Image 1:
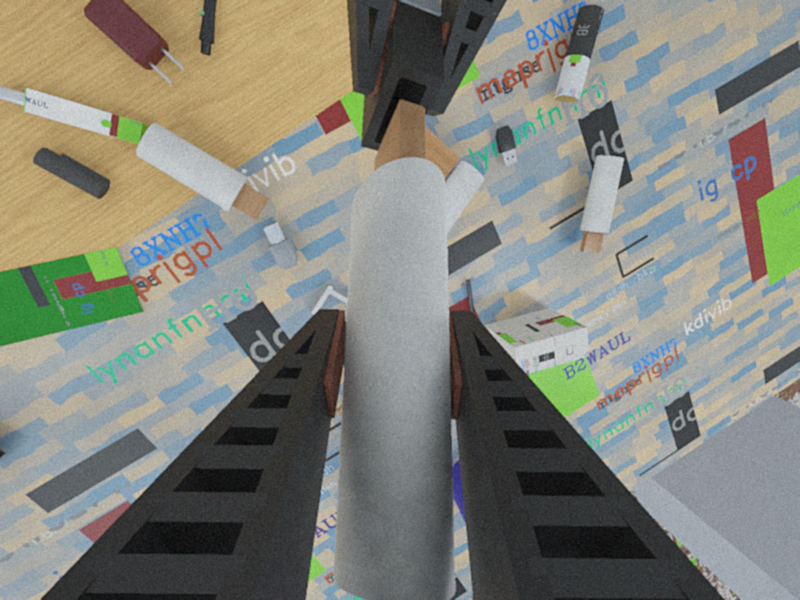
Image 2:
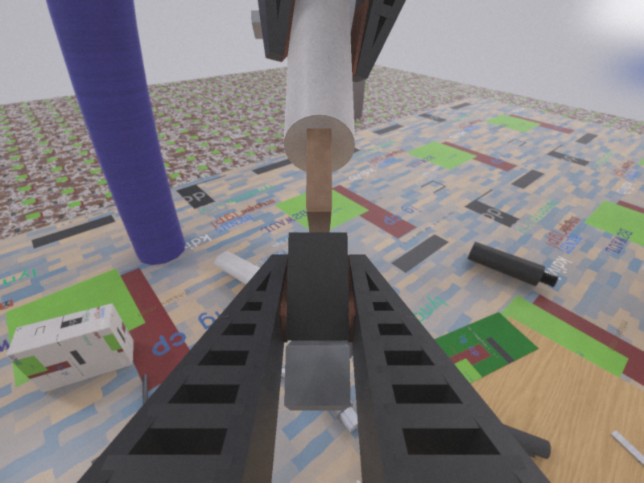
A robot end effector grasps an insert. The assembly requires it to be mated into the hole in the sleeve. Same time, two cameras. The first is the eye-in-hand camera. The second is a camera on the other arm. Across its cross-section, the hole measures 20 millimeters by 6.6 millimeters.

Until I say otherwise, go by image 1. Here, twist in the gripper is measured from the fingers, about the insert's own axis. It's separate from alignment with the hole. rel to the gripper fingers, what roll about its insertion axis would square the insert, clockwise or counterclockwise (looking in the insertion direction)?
counterclockwise
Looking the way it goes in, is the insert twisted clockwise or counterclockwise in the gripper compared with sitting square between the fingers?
It's twisted clockwise in the gripper.
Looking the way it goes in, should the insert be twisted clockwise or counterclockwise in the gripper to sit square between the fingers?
It should be twisted counterclockwise in the gripper.
